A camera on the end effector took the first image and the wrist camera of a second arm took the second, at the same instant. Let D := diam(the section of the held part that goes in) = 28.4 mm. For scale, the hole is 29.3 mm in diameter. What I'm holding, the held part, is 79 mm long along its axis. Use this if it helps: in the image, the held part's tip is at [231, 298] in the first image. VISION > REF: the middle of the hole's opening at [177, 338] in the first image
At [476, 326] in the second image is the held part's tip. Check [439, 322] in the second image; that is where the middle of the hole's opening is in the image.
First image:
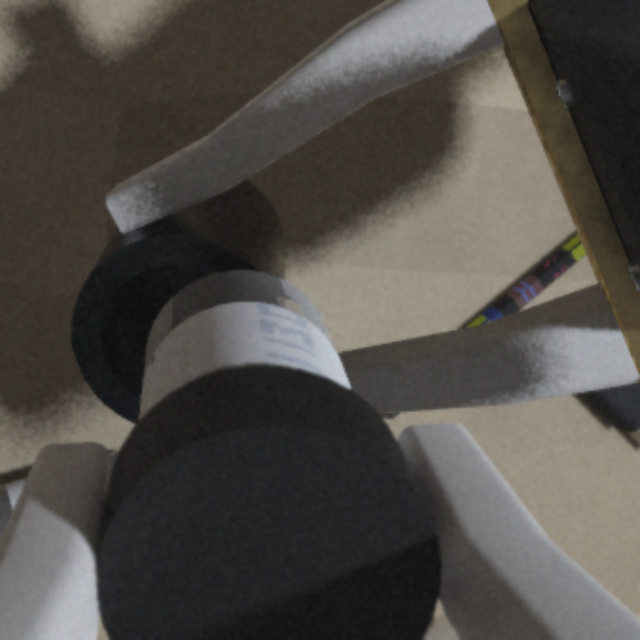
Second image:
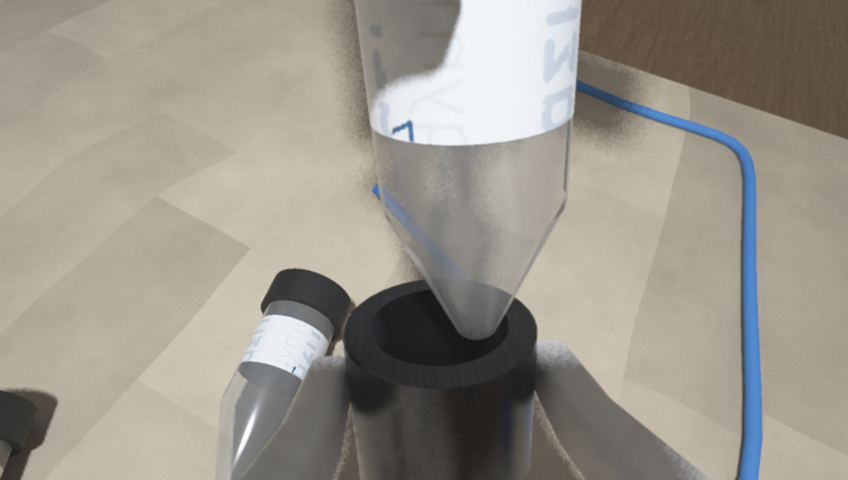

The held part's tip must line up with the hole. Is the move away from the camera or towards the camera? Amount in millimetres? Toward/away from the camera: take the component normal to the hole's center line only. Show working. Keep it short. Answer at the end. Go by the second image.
The second image: tip at [476, 326], hole at [439, 322]
The first image: tip at [231, 298], hole at [177, 338]
Let g be the gap along the axis, d the offset away from the second image's camera, and s the offset to the right in the second image
s ≈ 7.2 mm
In the second image it looks -0.9 mm out along the axis: 0.84 g + 0.54 d - 0.02 s = -0.9
In the first image it looks 7.4 mm across the axis (right is positive): -0.83 d - 0.56 s = 7.4
Solving: g = 8.0 mm, d = -13.8 mm
Answer: 13.8 mm away
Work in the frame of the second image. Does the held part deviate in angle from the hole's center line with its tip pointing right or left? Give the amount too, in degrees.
2 deg right
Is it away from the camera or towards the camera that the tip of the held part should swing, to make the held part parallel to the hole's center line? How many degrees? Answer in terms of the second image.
6 deg towards
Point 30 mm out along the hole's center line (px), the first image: [156, 413]
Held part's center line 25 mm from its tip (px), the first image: [239, 356]
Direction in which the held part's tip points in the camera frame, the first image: [-0.05, -0.24, 0.97]
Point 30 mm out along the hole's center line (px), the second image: [434, 187]
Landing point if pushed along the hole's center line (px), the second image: [476, 363]
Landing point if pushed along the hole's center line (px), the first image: [233, 282]
